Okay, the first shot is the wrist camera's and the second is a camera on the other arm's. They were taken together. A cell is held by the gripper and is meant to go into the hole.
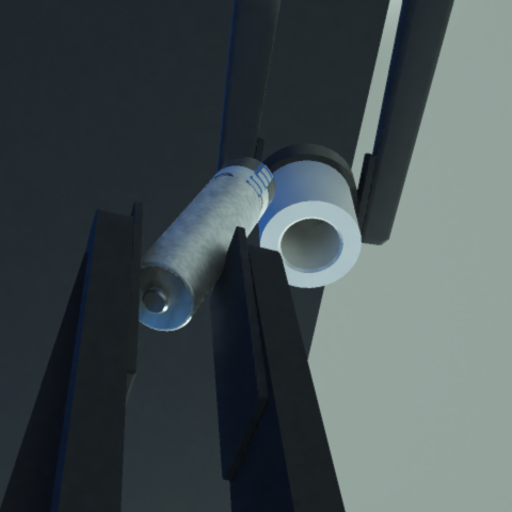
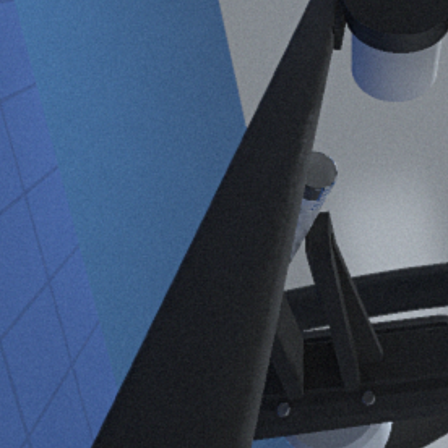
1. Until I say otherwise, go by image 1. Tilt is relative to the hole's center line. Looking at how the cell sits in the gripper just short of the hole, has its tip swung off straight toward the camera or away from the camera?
Its tip has swung 8° away from the camera.

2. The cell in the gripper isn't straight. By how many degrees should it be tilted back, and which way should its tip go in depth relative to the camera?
8°, tip toward the camera

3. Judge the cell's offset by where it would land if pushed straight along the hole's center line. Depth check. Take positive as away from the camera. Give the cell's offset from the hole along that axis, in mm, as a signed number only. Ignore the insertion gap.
-23.2

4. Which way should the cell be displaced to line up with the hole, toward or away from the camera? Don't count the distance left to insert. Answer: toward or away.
away

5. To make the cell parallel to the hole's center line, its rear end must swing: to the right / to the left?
Right

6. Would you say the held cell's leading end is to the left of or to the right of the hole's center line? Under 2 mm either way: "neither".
Left

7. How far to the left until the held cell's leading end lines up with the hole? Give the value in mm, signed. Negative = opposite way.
-10.8
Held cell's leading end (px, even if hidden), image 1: [246, 184]
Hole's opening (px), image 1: [310, 245]
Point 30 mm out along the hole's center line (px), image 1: [323, 332]
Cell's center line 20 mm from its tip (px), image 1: [212, 229]
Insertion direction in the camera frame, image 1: [0.04, -0.57, 0.82]
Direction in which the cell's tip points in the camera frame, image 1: [0.33, -0.46, 0.82]
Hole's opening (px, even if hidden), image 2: [394, 67]
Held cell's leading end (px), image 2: [316, 169]
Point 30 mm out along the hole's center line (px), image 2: [389, 138]
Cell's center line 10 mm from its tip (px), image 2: [306, 191]
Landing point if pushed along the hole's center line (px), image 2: [313, 131]
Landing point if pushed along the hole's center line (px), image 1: [245, 147]

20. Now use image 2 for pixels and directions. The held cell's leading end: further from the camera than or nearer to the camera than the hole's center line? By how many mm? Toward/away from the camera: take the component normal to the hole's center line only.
18.0 mm nearer

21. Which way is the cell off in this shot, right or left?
It's off to the left.

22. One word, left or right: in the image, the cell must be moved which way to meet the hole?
right
